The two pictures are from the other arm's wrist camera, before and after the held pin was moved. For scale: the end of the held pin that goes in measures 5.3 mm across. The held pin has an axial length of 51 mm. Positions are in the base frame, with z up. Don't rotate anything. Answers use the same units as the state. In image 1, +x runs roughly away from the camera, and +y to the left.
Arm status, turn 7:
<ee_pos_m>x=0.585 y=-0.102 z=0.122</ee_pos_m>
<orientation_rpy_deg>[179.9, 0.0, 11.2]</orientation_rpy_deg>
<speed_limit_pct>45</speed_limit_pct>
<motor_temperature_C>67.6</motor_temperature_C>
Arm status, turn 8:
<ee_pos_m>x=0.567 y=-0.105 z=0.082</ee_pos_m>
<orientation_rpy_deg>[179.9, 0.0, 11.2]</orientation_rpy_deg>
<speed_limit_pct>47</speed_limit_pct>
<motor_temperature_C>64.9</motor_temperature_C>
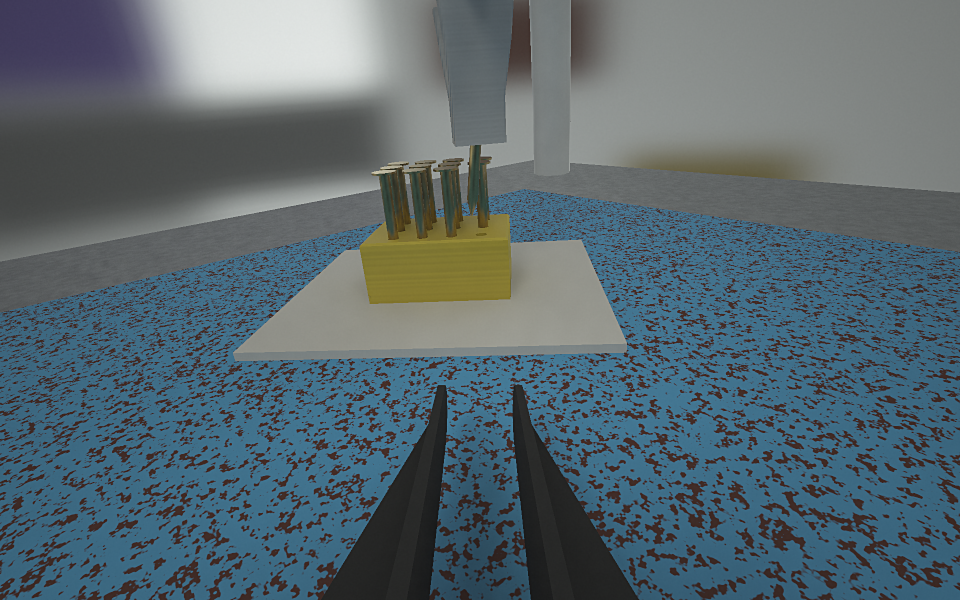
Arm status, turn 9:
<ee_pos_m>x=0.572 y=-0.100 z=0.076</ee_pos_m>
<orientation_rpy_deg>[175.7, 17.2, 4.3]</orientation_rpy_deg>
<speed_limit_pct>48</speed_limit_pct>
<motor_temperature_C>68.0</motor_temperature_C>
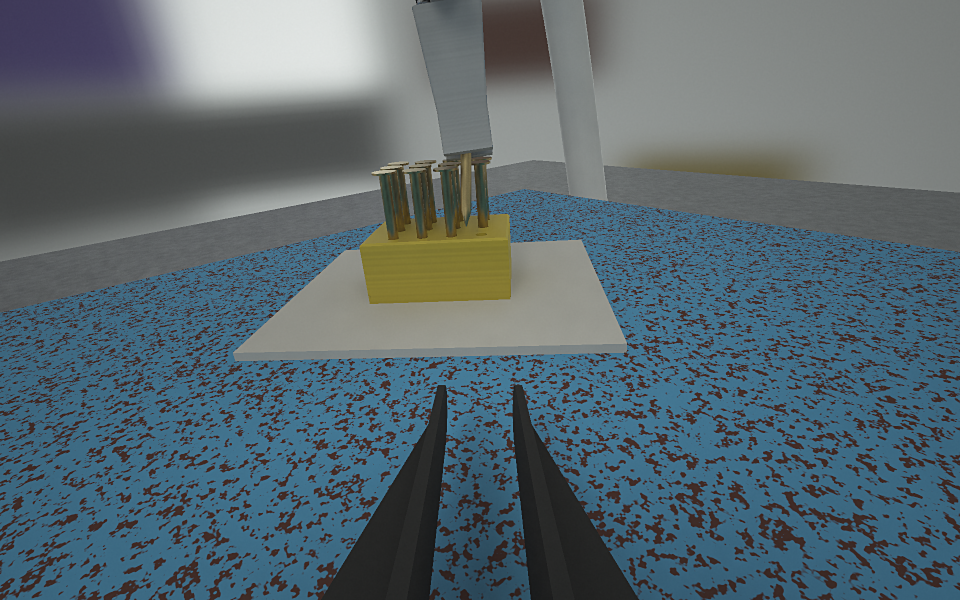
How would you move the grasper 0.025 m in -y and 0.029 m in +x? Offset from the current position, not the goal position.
x=0.029 y=-0.025 z=0.000
